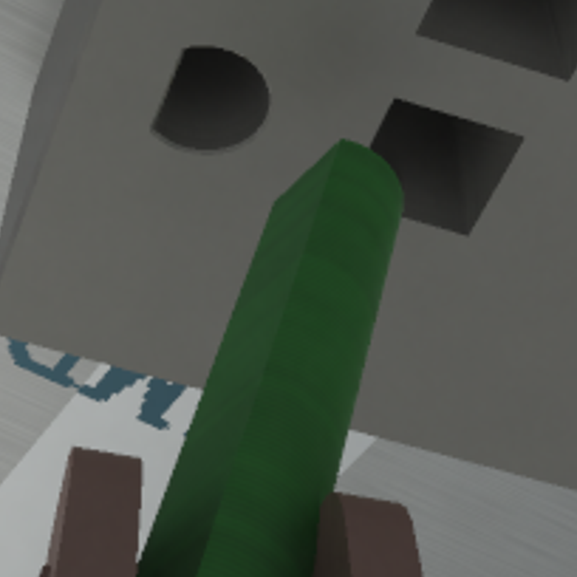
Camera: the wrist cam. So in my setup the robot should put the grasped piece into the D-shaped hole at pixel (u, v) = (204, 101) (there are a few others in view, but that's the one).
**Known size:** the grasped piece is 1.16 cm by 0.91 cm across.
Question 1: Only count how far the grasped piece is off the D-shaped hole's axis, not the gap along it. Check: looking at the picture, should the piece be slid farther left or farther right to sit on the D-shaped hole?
Farther left
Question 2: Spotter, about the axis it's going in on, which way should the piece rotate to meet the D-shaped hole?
Counterclockwise
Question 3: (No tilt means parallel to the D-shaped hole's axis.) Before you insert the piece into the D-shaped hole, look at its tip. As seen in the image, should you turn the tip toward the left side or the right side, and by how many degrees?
The left side, 12 degrees
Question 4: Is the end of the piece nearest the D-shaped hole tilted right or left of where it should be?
right
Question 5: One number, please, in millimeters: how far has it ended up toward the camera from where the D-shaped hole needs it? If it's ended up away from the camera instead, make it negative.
-2.1 mm
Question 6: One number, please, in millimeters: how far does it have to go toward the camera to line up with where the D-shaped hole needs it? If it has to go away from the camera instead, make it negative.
+2.1 mm
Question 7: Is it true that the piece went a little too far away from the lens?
Yes
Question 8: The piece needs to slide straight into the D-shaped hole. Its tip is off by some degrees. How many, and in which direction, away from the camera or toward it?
5 degrees, away from the camera.
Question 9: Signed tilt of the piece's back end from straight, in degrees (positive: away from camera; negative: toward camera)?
-5°
